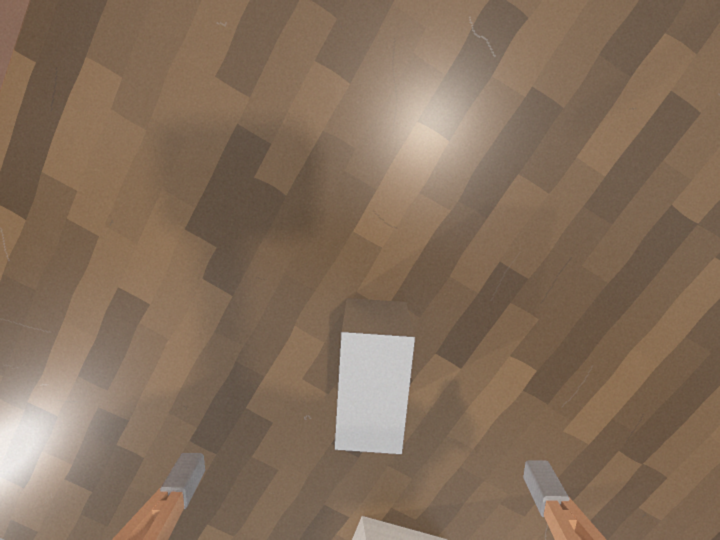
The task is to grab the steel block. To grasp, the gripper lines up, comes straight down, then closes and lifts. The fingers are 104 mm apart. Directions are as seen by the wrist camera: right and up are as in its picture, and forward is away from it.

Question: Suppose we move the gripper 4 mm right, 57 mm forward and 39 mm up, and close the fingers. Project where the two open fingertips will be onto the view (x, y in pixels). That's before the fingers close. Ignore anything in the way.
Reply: (259, 322) and (484, 326)

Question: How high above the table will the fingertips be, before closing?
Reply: 23 mm

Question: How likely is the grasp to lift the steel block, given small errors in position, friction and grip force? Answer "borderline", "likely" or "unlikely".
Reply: likely
